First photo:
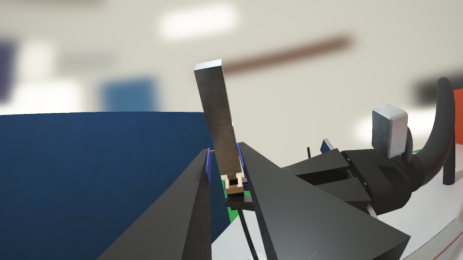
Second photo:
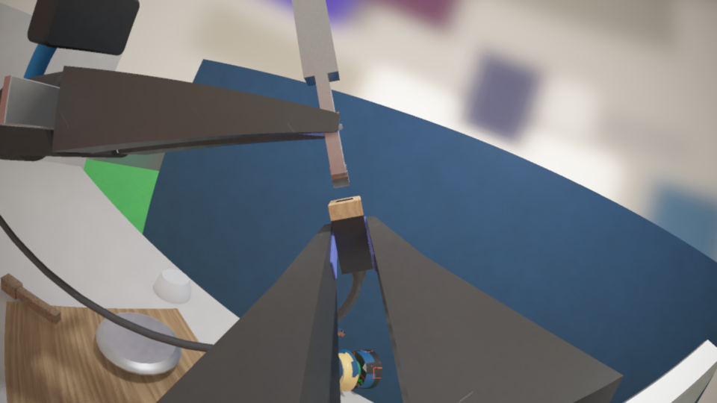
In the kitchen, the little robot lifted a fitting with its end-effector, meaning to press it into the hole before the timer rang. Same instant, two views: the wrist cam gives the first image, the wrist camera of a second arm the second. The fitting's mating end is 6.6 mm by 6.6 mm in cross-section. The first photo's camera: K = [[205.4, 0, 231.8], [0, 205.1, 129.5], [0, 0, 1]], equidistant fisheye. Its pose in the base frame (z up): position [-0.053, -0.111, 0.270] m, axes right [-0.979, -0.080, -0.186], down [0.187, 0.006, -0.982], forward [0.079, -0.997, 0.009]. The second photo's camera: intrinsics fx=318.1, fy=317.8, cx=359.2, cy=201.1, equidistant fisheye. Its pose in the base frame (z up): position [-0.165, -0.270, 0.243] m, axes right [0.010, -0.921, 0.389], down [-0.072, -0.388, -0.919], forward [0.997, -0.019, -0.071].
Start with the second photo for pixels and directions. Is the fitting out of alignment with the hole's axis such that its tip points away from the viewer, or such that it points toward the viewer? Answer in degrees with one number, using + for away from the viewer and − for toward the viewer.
0
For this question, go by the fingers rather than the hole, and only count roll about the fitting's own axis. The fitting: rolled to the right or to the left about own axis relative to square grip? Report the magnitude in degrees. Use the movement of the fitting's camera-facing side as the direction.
Hard to tell from this view: somewhere between 27 degrees left and 1 degree right. A closer look or another angle would help.
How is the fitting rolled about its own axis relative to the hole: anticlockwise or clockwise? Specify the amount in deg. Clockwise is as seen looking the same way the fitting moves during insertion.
Can't tell exactly from this view: somewhere between 24 degrees clockwise and 4 degrees anticlockwise. I'd look again from closer, or from another side.
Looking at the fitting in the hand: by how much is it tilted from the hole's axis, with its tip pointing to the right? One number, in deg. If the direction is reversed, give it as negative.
0
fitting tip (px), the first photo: (232, 176)
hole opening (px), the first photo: (233, 181)
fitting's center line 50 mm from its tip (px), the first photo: (219, 120)
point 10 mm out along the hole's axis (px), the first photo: (231, 172)
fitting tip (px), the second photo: (341, 186)
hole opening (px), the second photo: (344, 200)
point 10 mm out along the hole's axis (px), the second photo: (340, 176)
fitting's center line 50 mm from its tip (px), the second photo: (321, 70)
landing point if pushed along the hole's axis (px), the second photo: (344, 200)
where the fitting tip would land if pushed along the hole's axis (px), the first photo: (233, 181)
